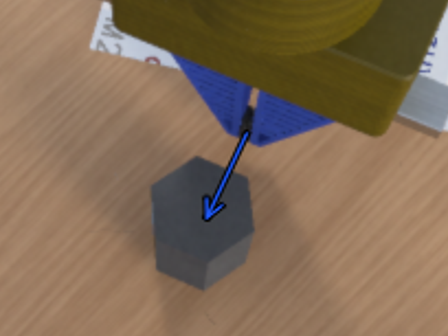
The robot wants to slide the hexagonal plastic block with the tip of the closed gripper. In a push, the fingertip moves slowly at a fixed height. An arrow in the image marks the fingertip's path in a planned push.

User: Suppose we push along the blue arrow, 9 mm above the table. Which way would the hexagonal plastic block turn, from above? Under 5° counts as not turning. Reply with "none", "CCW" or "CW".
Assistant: none
